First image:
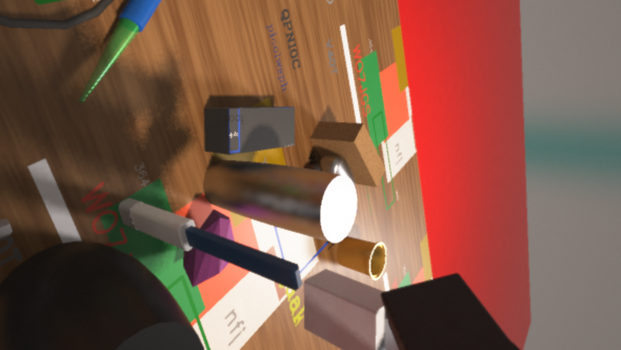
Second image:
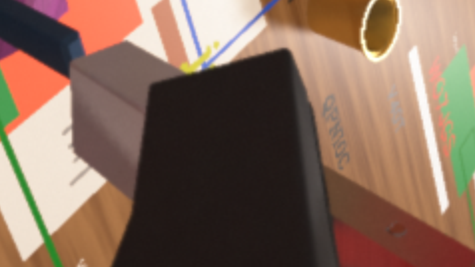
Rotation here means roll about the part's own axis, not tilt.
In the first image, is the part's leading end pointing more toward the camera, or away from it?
away

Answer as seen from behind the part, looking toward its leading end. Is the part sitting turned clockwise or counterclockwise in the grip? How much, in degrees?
clockwise, 25°
